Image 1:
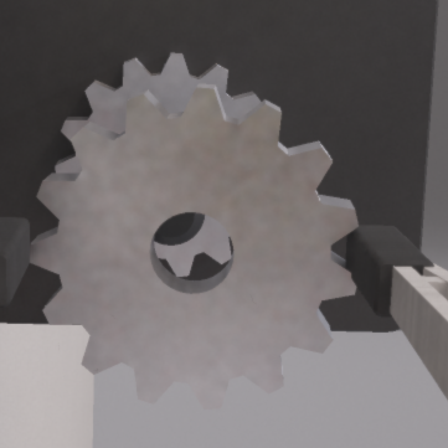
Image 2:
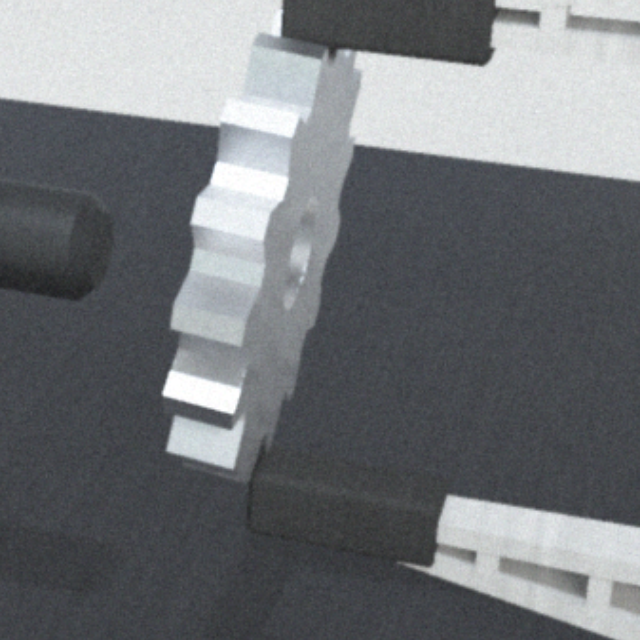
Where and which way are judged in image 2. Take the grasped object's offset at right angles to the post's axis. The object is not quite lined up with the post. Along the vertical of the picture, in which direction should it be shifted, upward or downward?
Downward
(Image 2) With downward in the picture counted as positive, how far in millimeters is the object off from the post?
-4 mm
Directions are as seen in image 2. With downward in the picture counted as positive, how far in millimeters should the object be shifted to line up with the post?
+4 mm
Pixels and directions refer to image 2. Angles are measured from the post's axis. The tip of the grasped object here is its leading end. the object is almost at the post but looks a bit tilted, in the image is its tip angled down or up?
its tip is angled up.
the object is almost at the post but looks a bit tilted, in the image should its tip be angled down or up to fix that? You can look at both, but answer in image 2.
its tip should be angled down.
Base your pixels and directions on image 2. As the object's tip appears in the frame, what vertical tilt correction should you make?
Tip tilted down
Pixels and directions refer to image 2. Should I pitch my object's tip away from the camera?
Yes.
